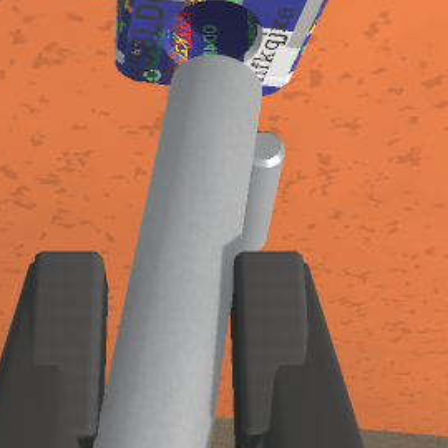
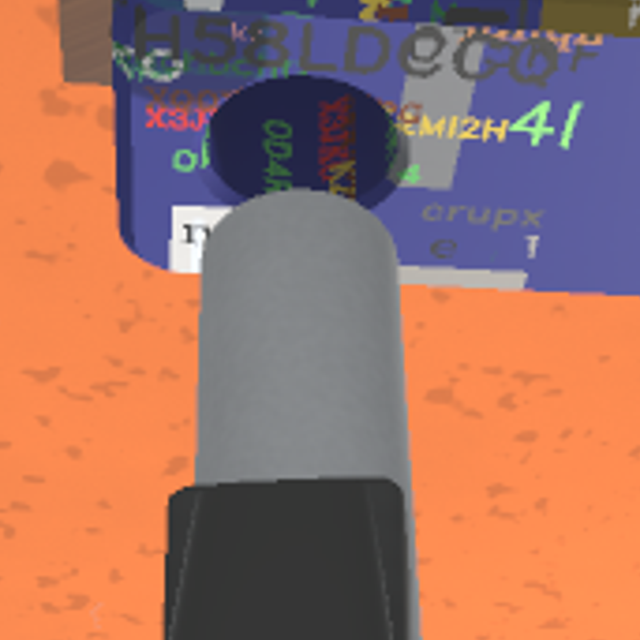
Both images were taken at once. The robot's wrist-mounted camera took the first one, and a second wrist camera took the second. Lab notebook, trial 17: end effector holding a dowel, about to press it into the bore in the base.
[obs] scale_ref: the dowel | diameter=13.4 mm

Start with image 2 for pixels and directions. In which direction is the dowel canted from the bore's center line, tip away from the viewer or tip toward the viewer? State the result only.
Away
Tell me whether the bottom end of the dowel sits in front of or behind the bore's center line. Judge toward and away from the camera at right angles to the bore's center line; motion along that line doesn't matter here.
Behind
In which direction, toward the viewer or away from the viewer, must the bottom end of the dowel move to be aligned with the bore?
Toward
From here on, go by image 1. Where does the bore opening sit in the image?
(212, 38)
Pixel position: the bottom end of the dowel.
(218, 79)
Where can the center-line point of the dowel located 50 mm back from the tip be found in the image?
(160, 402)
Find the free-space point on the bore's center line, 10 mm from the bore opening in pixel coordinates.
(214, 91)
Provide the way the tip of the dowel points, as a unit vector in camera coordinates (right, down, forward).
[0.17, -0.89, 0.41]
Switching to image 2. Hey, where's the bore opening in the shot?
(301, 155)
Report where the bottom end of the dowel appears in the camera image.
(299, 250)
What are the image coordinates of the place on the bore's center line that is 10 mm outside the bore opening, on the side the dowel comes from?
(301, 273)
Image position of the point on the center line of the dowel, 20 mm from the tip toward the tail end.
(303, 475)
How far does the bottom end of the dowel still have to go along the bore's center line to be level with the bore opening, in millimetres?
7.6 mm
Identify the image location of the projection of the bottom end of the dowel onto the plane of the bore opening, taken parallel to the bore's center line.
(299, 162)
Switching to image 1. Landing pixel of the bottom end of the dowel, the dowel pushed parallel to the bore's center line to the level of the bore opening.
(217, 39)
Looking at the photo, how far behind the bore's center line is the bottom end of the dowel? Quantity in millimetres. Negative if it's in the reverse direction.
0.3
